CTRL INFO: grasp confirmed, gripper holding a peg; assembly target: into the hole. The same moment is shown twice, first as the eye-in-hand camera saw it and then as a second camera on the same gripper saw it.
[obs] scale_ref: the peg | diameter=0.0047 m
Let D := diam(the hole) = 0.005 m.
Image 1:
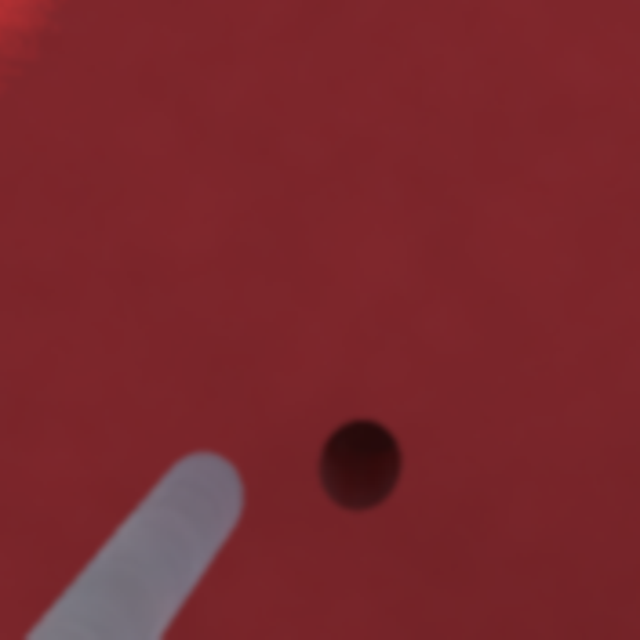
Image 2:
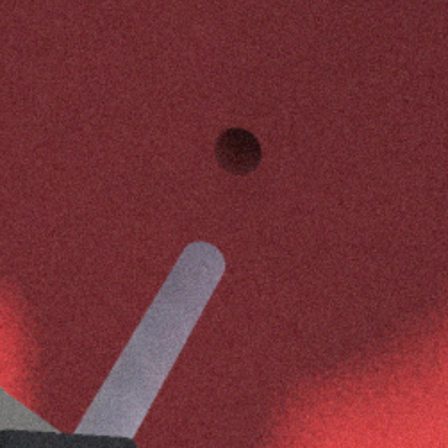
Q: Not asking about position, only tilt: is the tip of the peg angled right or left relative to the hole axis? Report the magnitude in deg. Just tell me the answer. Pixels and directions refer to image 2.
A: 0°

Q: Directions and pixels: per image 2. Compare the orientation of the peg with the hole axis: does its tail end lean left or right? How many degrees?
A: 0°

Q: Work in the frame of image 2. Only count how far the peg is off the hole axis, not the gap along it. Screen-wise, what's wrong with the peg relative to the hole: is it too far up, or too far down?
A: It's too far down on the screen.

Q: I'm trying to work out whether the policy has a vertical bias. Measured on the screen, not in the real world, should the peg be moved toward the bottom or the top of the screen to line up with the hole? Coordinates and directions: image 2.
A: Top

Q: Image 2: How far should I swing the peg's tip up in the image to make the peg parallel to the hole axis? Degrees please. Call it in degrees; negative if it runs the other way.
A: -4
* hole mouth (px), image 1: (360, 464)
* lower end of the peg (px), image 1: (200, 499)
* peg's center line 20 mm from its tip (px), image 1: (114, 613)
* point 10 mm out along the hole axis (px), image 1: (349, 510)
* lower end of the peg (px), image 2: (203, 262)
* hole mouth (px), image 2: (237, 151)
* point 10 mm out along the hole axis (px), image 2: (210, 191)
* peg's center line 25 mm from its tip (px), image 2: (121, 403)
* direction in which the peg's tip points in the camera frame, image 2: [0.30, -0.67, 0.68]
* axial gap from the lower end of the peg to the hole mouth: 0.0087 m
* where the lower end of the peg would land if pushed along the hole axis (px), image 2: (226, 225)
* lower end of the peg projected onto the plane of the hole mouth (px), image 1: (220, 460)
